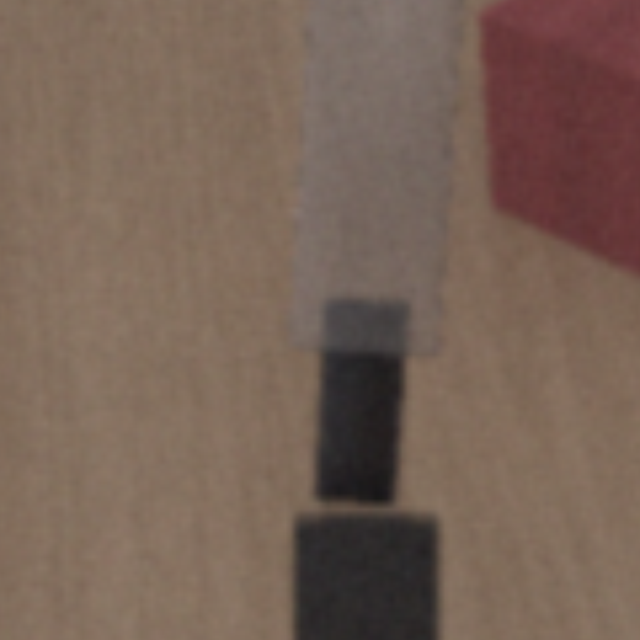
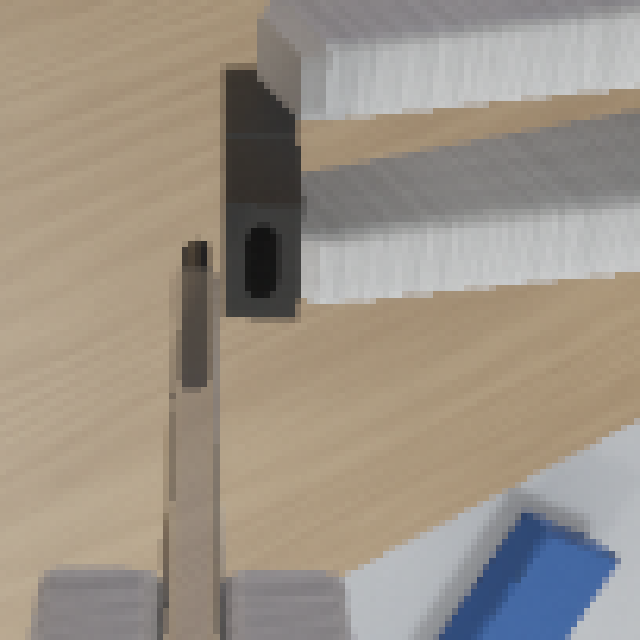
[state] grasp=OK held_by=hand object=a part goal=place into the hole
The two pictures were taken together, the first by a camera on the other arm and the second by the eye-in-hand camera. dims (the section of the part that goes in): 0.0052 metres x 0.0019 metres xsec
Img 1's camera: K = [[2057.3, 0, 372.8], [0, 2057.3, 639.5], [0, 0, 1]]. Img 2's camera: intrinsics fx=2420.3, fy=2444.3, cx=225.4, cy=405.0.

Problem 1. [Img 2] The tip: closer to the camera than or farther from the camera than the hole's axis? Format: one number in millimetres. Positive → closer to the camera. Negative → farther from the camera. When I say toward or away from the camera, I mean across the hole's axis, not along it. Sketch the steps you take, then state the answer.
Img 2: tip at [196, 273], hole at [261, 262]
Img 1: tip at [354, 503], hole at [366, 517]
Let g be the gap along the axis, d the offset away from img 2's camera, and s the offset to the right in img 2
s ≈ -4.4 mm
In img 2 it looks 0.6 mm out along the axis: 0.46 g + 0.89 d + 0.03 s = 0.6
In img 1 it looks 0.9 mm out along the axis: 0.99 g - 0.13 s = 0.9
Solving: g = 0.3 mm, d = 0.7 mm
So: -0.7
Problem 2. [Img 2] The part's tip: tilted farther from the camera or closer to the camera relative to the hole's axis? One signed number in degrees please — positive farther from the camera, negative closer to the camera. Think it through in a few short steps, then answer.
If it were straight, the part would be seen about 28° from end-on
It's seen about 24° from end-on
Its tail end leans 28 - 24 = 4° closer to the camera, so its tip points farther from the camera
So: 4
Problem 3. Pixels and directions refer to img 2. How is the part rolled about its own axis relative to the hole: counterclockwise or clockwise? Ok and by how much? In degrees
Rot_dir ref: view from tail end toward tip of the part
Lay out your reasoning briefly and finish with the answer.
Across its tip, its midline runs from [182, 272] to [210, 273]
Matched to the hole, that would run from [182, 272] to [210, 273]
So it's rolled about 0°
So: 0 degrees
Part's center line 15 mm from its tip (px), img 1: [370, 253]
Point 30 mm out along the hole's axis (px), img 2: [268, 509]
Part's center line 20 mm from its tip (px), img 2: [194, 410]
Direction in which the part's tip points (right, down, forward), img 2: [-0.01, -0.46, 0.89]
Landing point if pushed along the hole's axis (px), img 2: [196, 270]
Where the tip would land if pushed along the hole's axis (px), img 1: [354, 508]
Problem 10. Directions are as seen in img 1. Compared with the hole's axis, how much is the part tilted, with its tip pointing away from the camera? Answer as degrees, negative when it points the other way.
0
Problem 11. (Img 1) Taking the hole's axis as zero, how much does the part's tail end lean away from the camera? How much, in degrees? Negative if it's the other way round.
0
